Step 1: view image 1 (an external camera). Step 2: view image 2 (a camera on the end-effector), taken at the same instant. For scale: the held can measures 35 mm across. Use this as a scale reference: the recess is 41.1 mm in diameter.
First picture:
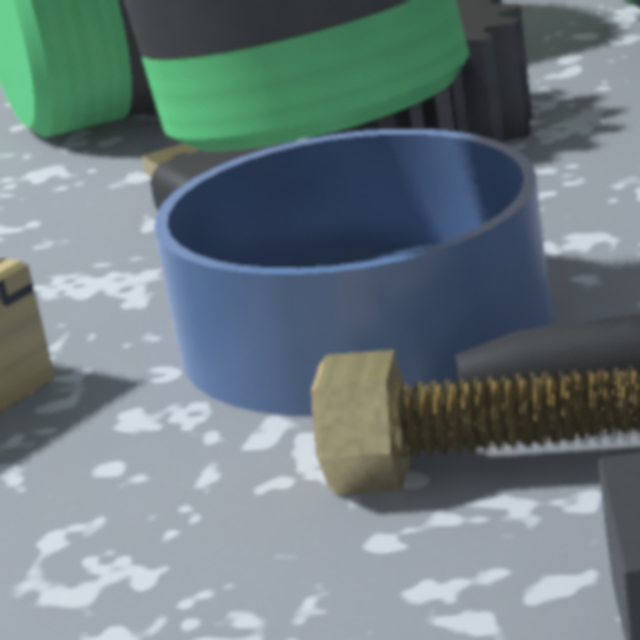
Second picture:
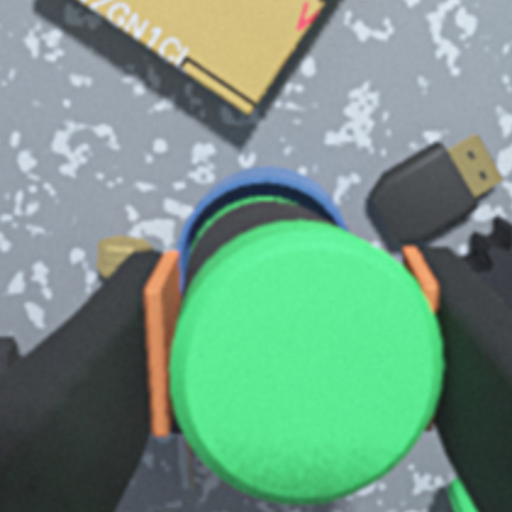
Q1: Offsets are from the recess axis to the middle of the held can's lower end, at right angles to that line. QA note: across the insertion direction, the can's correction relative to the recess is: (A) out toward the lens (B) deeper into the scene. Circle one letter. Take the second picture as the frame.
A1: B
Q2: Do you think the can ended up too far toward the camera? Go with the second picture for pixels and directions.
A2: Yes
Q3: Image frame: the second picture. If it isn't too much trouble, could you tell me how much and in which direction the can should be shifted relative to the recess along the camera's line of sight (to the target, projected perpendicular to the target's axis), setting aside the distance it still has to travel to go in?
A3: 1.1 mm away from the camera
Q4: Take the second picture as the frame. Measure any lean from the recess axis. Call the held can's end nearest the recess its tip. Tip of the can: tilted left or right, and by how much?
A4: Left by 6.1°
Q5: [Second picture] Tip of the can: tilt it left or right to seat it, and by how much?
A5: Right by 6.1°
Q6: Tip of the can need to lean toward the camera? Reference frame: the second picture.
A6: Yes
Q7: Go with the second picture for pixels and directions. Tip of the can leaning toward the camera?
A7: No
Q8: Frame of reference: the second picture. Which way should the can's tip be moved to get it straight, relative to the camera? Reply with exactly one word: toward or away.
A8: toward
